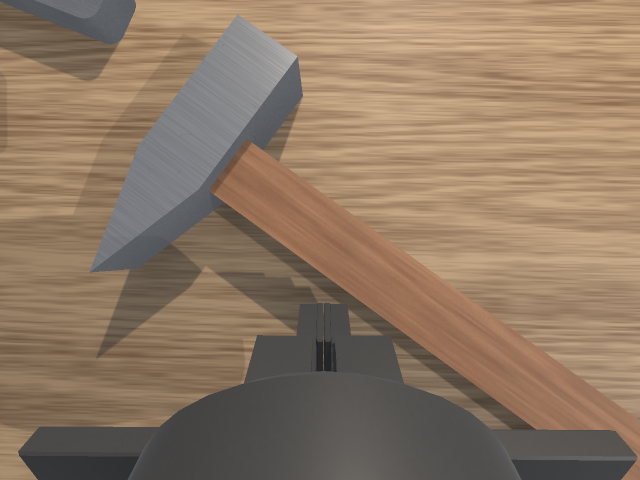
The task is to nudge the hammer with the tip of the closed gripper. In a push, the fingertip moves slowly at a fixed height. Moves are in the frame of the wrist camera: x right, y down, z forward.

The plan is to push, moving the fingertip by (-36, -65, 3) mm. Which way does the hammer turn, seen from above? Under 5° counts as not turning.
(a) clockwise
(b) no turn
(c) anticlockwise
c

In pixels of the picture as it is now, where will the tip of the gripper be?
(227, 145)

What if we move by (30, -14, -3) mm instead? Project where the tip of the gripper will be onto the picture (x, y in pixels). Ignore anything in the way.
(408, 282)

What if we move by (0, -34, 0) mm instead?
(323, 225)
